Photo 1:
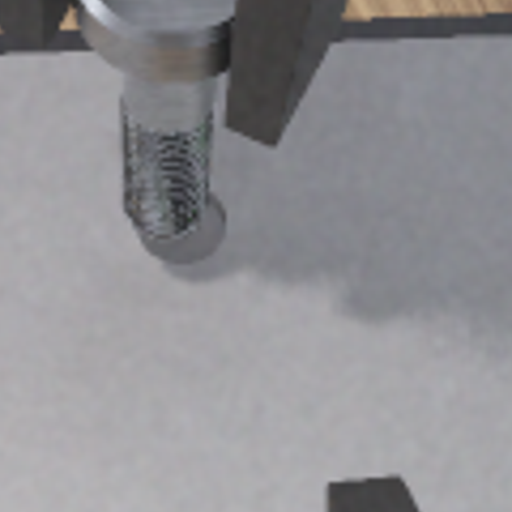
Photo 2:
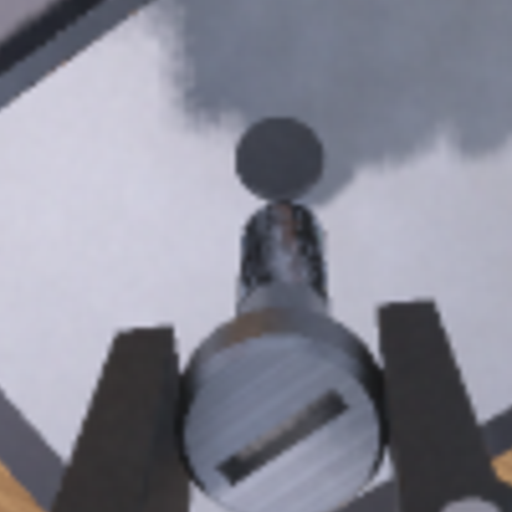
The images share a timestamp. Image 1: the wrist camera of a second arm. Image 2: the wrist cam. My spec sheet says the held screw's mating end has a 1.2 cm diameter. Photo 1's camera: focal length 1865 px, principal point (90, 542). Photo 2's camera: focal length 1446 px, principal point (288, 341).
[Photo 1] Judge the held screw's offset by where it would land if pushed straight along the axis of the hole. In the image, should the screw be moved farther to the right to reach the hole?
Yes
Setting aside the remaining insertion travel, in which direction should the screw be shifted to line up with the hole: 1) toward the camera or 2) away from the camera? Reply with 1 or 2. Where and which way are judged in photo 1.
2
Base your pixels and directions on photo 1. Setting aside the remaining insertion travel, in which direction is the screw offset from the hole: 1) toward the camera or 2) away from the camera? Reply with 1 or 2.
1
